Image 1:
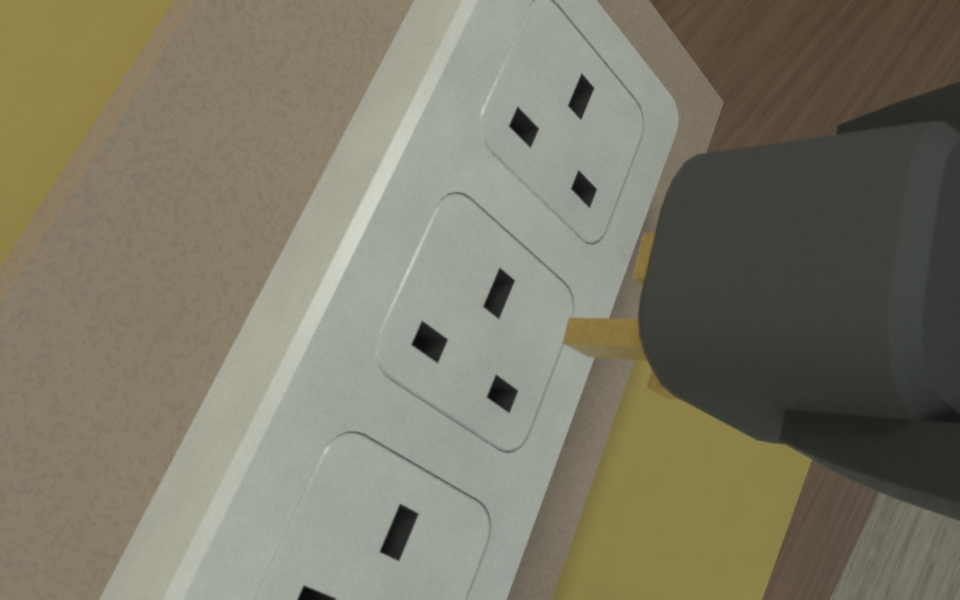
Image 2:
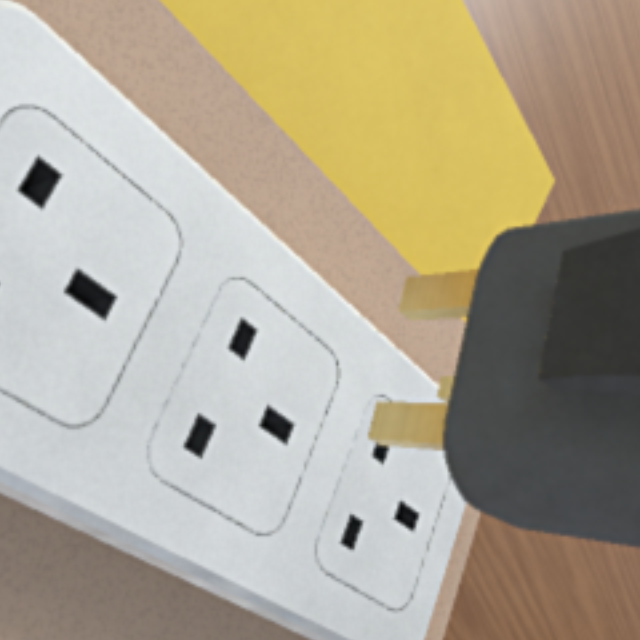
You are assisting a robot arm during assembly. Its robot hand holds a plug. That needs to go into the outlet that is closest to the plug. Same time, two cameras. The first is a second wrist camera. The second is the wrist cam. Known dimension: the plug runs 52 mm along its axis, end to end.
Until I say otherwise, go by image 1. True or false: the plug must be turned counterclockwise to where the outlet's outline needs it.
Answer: False
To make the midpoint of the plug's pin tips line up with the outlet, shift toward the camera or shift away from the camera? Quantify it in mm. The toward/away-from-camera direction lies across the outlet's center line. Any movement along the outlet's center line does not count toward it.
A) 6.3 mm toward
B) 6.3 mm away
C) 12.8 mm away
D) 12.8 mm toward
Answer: B
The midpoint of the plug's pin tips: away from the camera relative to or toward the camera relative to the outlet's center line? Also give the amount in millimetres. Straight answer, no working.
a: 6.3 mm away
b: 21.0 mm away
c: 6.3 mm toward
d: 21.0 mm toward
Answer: c
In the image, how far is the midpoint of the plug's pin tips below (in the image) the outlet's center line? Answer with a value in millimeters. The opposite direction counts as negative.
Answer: -4.4
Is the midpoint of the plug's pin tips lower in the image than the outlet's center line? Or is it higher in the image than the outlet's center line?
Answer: Higher
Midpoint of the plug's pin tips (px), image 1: (632, 304)
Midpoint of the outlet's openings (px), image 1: (485, 326)
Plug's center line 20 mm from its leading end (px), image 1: (745, 304)
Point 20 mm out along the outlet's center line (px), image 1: (561, 328)
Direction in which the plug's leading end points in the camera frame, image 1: [-0.69, 0.00, 0.73]
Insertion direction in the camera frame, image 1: [-0.69, 0.00, 0.73]
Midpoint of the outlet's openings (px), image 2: (253, 408)
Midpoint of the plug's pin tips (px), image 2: (425, 379)
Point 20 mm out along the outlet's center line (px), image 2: (322, 412)
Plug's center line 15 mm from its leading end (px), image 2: (501, 380)
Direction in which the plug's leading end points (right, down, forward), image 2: [-0.69, 0.00, 0.72]
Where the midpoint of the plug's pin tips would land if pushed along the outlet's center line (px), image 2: (269, 378)
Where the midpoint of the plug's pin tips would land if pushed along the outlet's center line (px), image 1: (462, 303)
